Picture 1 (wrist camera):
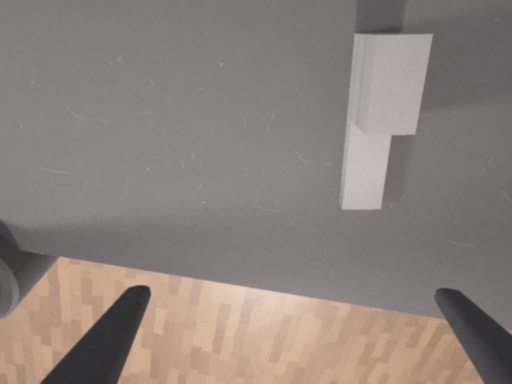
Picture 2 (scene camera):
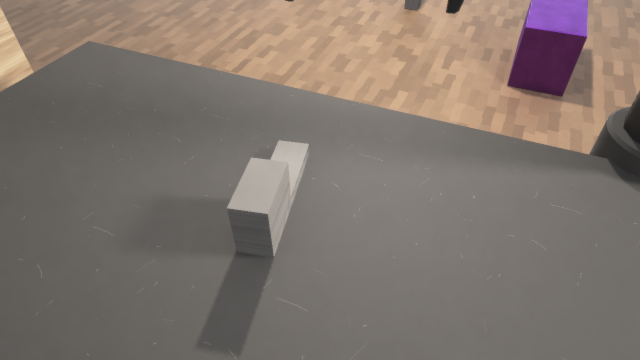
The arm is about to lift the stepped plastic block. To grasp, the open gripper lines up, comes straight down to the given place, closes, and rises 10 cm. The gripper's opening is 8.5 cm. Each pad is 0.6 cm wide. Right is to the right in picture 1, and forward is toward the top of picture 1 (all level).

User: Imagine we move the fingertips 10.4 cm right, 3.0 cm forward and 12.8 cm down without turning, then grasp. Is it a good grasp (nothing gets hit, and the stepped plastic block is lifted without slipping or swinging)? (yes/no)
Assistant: no
